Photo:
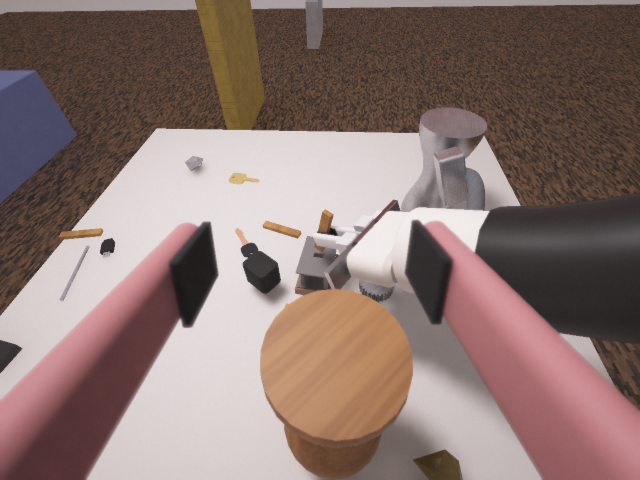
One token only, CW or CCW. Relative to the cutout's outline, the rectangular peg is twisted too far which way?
CW
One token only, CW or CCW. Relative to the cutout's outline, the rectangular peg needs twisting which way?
CCW
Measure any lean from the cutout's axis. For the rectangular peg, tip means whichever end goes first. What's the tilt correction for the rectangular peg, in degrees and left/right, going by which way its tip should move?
10° right
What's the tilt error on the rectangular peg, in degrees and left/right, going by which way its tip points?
10° left
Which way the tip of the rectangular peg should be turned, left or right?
It should be turned to the right.
